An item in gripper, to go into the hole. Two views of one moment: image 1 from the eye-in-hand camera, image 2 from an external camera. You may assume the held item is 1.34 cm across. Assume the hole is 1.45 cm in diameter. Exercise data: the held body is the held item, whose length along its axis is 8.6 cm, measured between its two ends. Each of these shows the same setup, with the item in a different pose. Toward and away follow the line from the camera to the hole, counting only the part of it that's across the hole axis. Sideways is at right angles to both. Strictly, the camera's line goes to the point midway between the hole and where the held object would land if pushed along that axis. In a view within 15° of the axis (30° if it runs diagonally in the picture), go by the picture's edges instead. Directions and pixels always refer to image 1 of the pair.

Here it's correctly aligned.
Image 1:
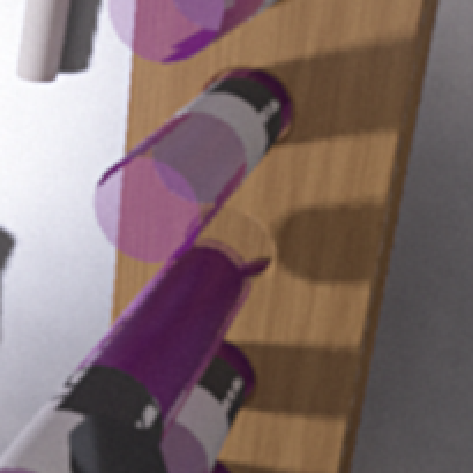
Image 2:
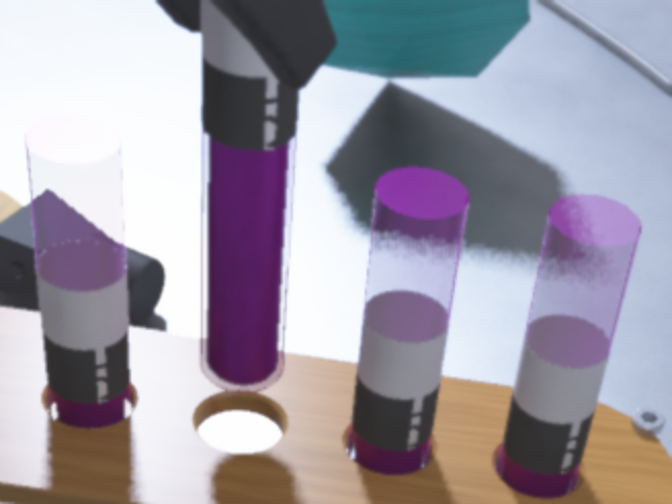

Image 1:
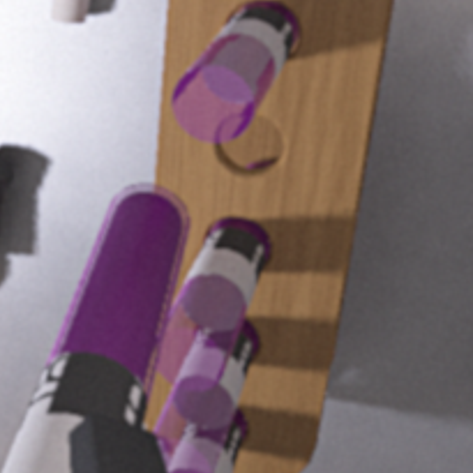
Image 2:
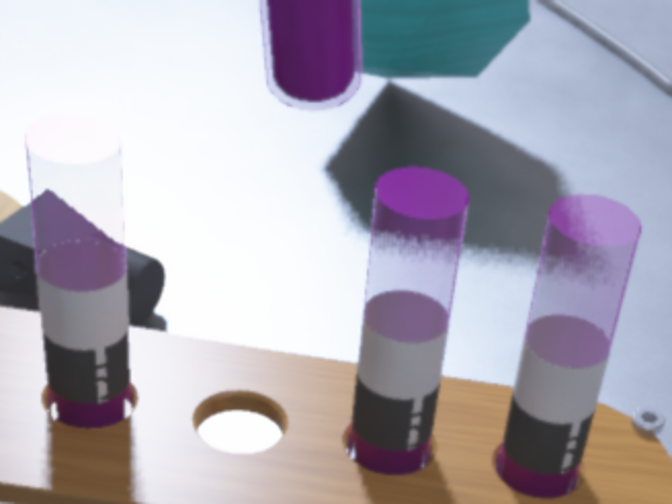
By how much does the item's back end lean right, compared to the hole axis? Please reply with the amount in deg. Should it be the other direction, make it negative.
+8.5
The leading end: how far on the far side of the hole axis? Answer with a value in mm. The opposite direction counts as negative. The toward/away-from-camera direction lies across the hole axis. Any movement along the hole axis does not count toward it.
-5

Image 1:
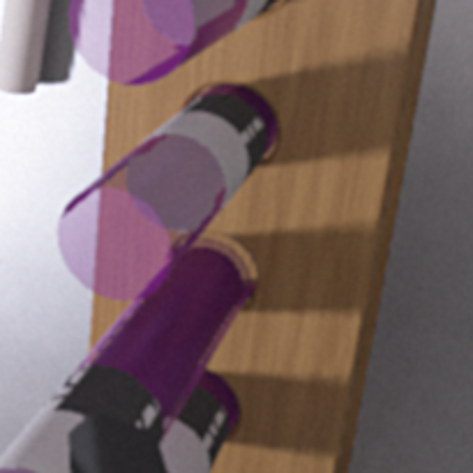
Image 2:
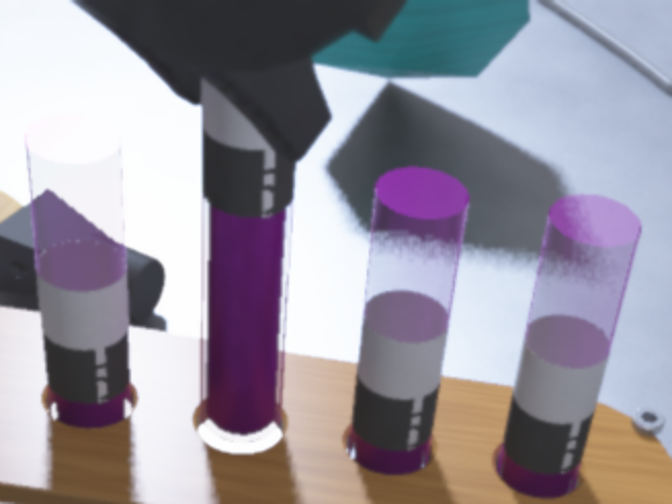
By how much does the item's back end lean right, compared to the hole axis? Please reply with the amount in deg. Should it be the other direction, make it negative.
+0.1
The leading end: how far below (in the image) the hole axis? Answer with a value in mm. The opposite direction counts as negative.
0

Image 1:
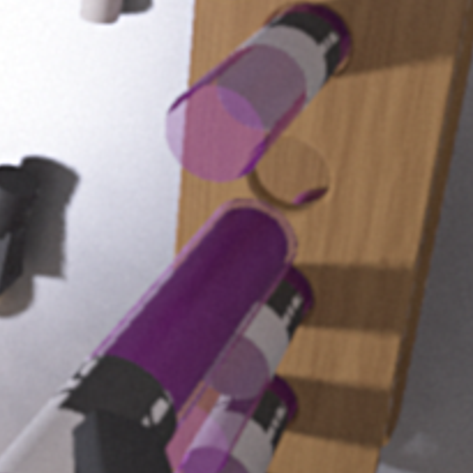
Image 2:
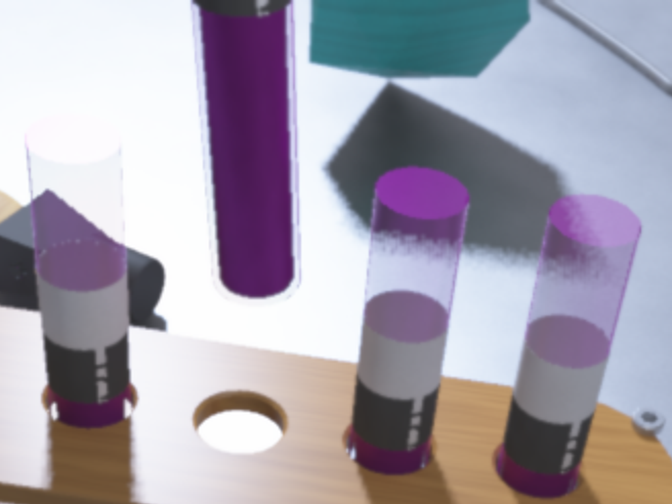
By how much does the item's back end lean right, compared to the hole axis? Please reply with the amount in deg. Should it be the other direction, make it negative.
-3.4
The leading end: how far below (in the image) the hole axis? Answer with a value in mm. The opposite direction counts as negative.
-2

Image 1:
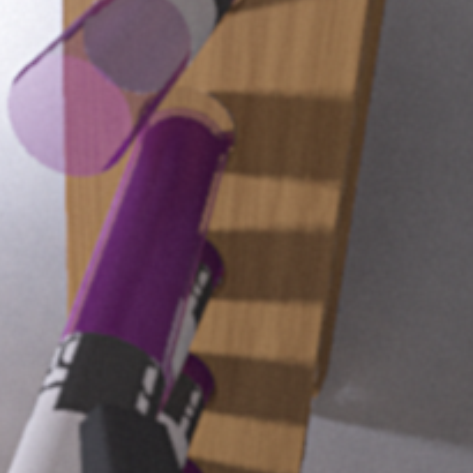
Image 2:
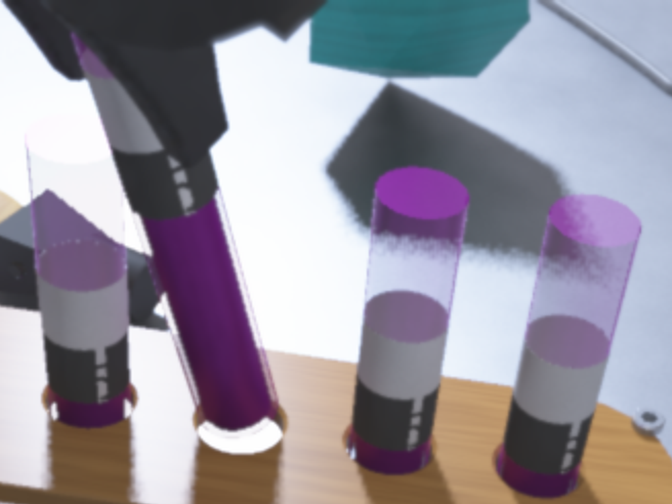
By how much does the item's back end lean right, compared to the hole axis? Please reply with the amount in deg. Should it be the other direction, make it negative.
+9.2
